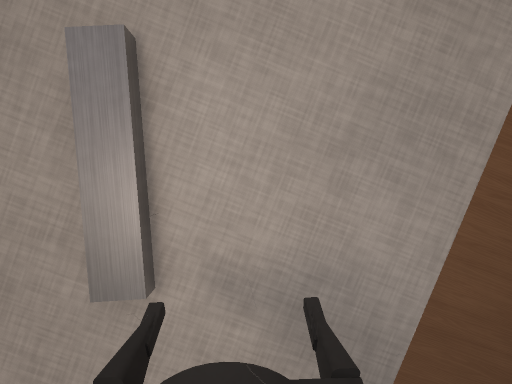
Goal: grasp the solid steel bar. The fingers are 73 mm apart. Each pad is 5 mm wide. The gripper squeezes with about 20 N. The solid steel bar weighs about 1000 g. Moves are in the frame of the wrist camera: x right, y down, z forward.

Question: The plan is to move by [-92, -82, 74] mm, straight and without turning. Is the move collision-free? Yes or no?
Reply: No

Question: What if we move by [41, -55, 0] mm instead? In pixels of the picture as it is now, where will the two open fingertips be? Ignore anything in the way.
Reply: [242, 202] and [379, 199]

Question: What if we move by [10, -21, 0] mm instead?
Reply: [183, 268] and [321, 263]
